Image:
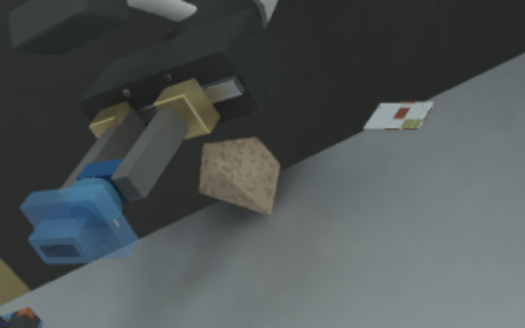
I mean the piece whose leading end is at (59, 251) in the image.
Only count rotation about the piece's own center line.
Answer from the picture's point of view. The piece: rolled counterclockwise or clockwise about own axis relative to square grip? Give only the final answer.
clockwise
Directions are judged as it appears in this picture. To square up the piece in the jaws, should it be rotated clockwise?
no
